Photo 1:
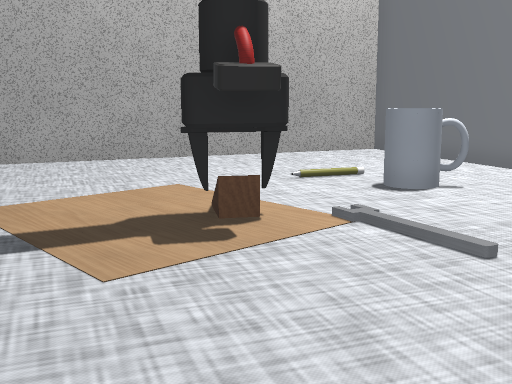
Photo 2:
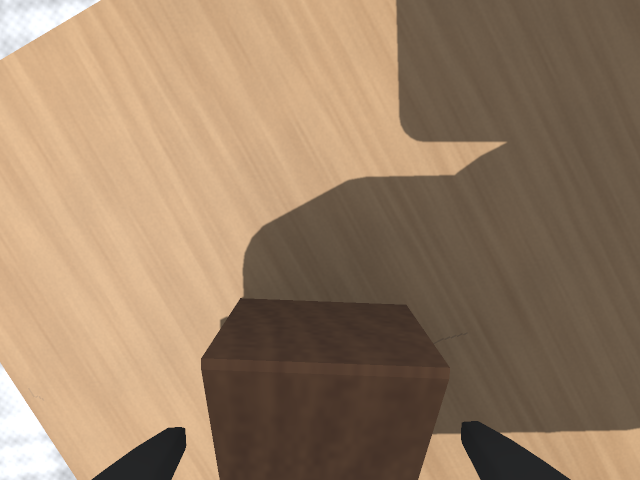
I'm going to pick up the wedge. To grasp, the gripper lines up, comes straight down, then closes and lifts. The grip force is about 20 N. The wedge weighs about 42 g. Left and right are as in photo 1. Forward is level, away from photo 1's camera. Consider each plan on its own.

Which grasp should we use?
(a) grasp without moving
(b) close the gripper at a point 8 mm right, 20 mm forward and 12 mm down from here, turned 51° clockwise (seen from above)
(a)

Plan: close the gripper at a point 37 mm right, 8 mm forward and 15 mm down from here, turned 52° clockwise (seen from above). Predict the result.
A finger hits the wedge on the way in.

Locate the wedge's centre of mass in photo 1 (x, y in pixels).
(235, 199)

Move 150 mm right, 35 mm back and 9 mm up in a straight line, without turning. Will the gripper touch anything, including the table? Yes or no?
Yes

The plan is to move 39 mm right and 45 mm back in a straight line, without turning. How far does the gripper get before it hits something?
About 18 mm

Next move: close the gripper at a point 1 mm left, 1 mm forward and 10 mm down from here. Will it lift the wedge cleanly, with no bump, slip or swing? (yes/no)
yes

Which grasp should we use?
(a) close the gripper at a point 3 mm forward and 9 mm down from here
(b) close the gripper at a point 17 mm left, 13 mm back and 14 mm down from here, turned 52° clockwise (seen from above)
(a)
